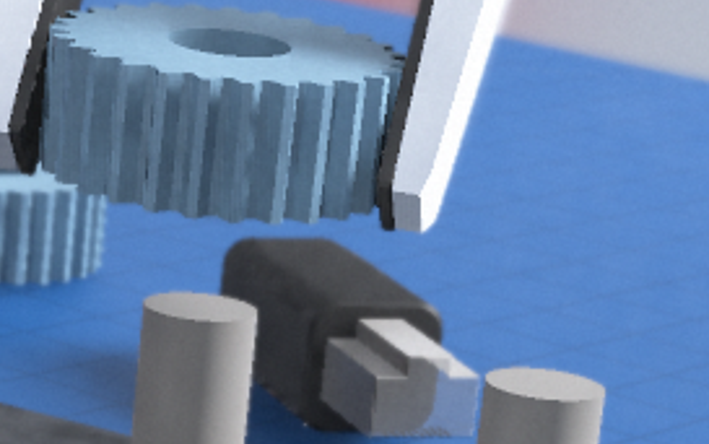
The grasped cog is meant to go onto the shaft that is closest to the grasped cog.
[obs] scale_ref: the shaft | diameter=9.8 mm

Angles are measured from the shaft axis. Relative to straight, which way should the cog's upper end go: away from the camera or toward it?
Its upper end should go away from the camera.
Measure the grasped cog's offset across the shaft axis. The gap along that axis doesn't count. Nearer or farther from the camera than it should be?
nearer
